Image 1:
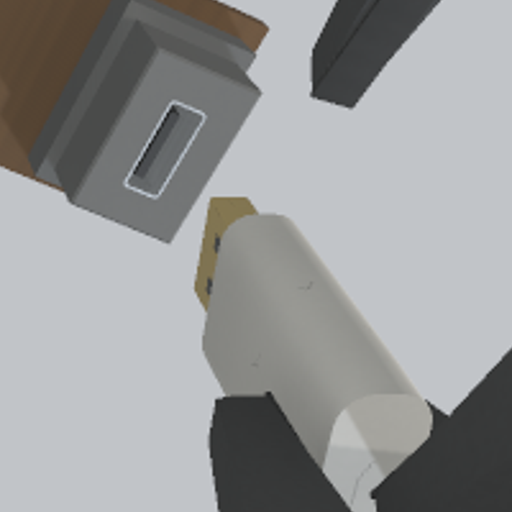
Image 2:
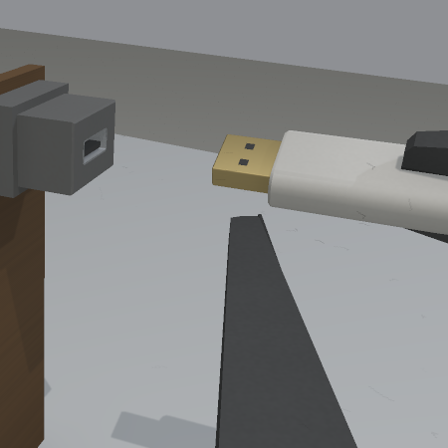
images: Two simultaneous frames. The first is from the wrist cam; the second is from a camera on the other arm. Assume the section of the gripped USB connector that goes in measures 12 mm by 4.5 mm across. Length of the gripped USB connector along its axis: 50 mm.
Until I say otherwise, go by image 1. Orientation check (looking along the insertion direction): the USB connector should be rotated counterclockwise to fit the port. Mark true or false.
False

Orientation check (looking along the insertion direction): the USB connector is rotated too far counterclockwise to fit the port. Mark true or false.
True

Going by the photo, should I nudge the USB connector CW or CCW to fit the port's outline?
Nudge it 22° CW.

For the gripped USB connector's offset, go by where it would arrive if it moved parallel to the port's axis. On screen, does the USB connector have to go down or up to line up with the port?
Up

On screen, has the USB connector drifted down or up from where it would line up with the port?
Down
